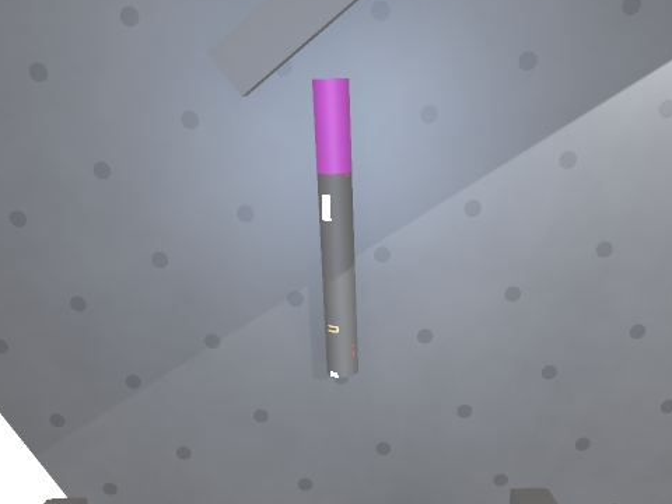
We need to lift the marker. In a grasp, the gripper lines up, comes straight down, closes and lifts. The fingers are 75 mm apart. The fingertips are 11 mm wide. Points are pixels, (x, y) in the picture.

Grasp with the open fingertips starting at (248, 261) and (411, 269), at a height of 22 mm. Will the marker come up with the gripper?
No
